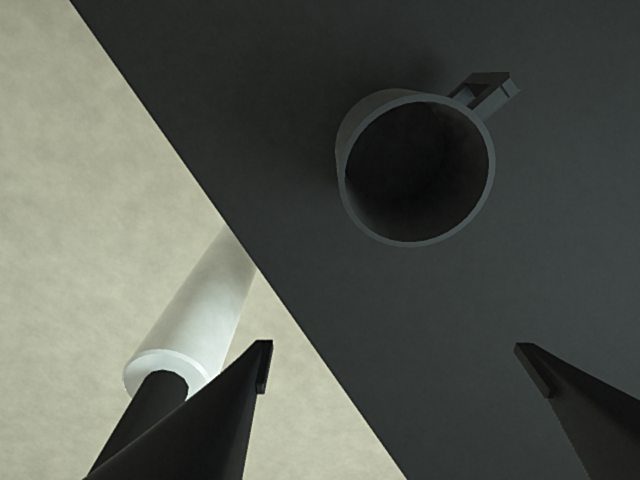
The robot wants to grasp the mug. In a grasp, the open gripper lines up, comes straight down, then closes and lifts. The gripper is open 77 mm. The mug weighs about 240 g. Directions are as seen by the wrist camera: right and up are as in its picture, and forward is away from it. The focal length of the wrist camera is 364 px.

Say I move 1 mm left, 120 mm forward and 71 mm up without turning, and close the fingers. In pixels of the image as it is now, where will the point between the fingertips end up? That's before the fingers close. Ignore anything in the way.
(354, 182)

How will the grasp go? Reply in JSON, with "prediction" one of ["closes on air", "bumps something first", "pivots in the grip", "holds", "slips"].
{"prediction": "holds"}

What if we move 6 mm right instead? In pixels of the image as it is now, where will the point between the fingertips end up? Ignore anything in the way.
(410, 345)

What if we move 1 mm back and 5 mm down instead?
(393, 360)
